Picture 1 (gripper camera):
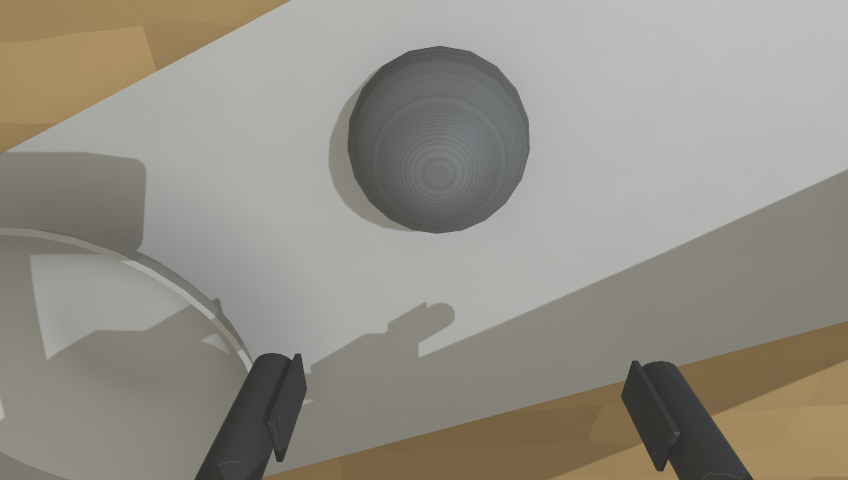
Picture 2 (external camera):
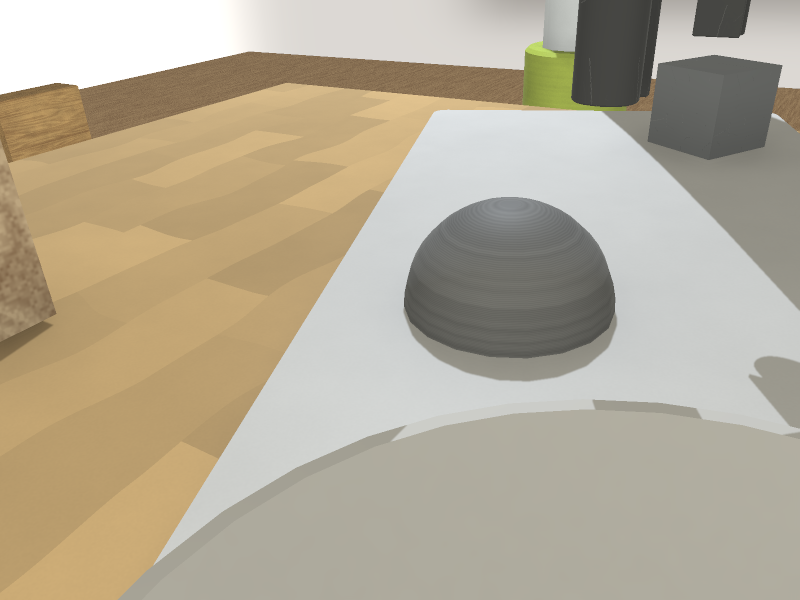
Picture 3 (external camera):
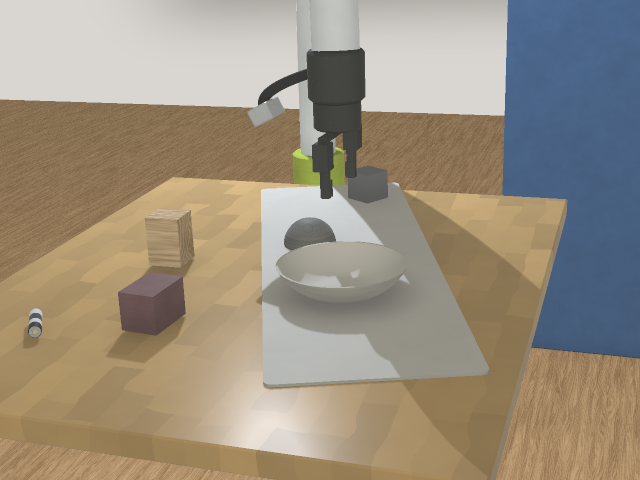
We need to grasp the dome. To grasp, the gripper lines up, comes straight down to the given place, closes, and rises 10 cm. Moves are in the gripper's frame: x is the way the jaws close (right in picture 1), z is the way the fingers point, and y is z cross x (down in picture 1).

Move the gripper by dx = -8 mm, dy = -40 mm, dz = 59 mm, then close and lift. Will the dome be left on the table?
Yes.

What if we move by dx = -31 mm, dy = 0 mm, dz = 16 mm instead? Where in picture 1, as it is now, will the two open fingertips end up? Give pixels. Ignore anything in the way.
[219, 330] and [504, 336]

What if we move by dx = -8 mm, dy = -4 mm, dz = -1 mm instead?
[271, 362] and [601, 369]

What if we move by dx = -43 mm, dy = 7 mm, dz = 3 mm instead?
[164, 379] and [467, 385]

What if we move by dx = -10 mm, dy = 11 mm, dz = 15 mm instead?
[291, 361] and [567, 366]
